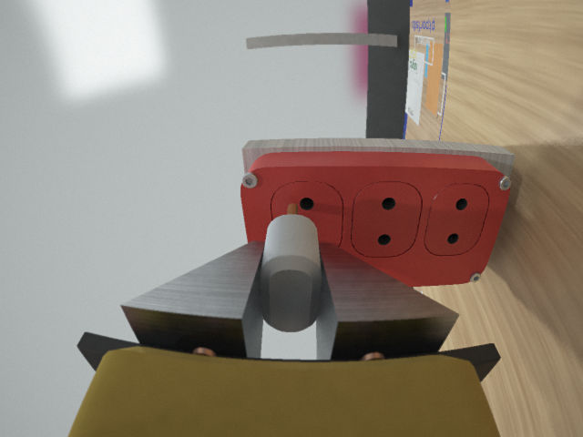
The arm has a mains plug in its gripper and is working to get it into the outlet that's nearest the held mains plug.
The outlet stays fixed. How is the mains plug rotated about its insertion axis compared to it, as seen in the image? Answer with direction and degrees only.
clockwise 4.3 degrees

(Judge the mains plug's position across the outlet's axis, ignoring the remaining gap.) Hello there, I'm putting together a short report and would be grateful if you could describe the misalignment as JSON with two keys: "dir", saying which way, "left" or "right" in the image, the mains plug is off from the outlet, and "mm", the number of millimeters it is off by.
{"dir": "left", "mm": 6.5}

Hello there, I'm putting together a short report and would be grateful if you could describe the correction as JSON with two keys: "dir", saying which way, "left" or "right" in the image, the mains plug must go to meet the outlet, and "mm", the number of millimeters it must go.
{"dir": "right", "mm": 6.5}

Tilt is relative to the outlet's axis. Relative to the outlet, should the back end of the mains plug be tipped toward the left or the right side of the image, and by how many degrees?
Toward the left side, 4.0 degrees

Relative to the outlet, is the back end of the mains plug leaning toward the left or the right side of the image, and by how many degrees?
Toward the right side, 4.0 degrees

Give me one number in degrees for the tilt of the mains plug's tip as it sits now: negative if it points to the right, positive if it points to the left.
+4.0°
